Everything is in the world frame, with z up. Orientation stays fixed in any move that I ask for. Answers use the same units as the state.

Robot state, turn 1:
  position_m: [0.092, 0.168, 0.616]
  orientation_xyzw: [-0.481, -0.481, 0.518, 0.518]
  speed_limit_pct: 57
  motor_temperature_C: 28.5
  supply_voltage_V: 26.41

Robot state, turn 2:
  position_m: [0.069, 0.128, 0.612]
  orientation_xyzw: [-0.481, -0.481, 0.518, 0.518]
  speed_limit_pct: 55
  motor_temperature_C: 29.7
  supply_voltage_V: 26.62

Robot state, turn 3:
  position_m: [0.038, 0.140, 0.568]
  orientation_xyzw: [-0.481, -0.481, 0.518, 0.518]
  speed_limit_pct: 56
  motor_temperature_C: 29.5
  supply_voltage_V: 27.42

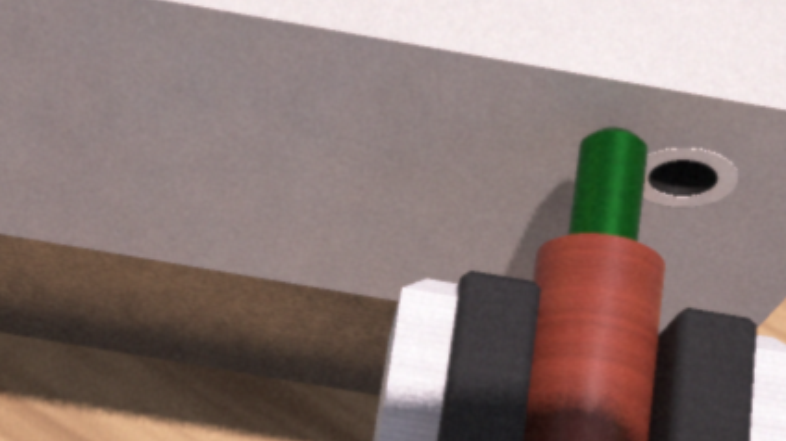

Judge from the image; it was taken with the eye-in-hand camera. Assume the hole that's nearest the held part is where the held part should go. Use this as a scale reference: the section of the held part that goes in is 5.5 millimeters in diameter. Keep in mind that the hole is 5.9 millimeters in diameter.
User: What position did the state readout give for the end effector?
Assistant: [0.038, 0.140, 0.568]
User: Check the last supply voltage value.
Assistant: 27.42 V
